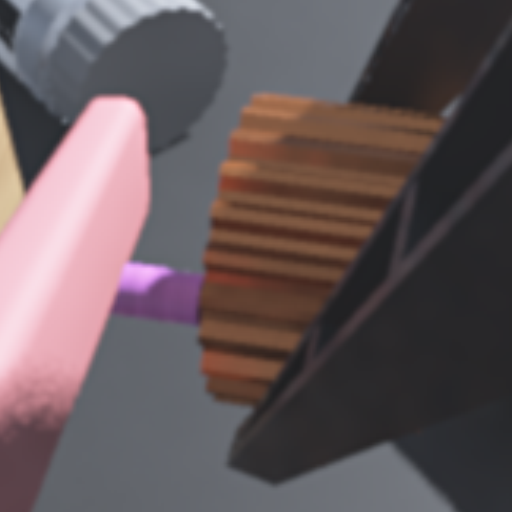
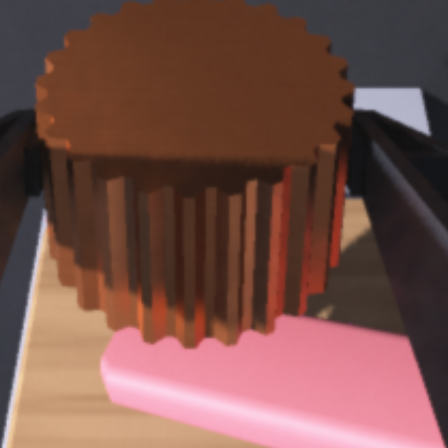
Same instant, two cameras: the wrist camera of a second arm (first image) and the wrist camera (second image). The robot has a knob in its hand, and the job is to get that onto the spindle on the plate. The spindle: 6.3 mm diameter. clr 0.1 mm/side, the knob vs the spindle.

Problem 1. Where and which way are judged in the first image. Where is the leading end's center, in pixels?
(242, 247)
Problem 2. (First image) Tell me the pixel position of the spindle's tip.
(202, 300)
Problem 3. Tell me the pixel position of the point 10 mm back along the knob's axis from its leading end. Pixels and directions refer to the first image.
(328, 259)
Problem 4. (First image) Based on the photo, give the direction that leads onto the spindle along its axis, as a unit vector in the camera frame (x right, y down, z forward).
[-0.99, -0.12, 0.08]
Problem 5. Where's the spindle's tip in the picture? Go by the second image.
(203, 203)
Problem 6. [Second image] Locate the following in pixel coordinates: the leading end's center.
(195, 229)
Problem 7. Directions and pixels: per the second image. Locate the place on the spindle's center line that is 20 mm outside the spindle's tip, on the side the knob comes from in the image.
(199, 81)
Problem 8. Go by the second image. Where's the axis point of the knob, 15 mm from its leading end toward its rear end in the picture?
(195, 136)
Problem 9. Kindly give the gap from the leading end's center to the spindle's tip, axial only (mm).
5
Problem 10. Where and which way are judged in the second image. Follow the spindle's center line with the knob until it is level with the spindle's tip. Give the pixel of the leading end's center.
(196, 260)
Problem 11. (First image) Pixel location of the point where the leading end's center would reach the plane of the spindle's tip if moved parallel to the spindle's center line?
(198, 241)
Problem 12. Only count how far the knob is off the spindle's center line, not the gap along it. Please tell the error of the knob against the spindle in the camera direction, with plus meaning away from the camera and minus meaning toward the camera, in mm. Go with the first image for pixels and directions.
-7 mm
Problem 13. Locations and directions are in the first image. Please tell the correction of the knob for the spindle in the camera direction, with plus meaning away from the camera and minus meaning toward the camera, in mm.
+7 mm
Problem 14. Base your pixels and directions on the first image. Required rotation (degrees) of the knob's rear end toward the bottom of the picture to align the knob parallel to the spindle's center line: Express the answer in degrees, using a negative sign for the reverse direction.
-0.6
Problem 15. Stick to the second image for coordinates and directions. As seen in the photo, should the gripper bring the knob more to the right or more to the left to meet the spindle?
It should bring it more to the right.
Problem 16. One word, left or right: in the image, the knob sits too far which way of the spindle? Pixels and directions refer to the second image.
left
